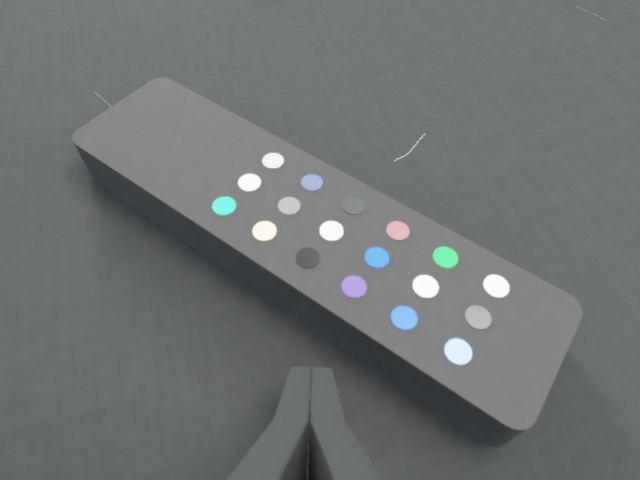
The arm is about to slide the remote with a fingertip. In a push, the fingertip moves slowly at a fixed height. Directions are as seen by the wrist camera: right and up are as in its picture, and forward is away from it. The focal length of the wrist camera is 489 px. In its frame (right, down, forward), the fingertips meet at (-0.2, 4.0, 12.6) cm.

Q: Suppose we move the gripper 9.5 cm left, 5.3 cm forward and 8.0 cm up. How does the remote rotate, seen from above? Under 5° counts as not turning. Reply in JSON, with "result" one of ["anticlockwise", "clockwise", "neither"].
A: {"result": "neither"}
